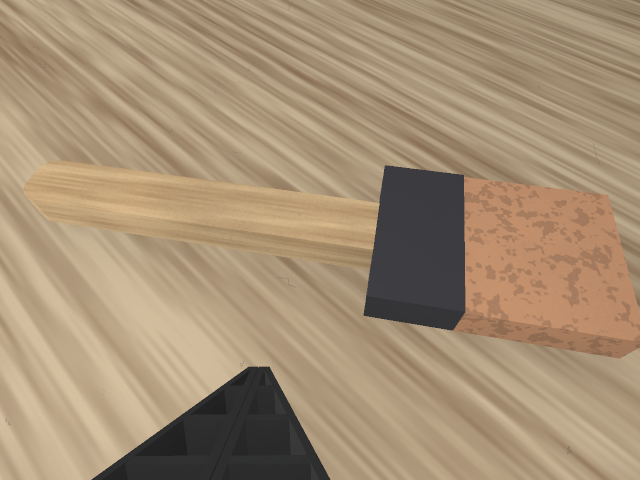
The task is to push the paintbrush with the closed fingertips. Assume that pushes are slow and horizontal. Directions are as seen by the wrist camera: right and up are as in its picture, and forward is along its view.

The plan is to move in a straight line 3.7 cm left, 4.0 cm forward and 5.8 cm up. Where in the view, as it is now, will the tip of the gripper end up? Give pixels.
(172, 182)

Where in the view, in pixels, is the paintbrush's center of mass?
(368, 235)

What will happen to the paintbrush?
It slides, and turns clockwise by about 15° (seen from above).

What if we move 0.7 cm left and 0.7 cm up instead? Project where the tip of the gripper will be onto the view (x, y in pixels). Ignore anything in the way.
(231, 362)

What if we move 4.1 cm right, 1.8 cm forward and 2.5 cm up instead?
(407, 285)
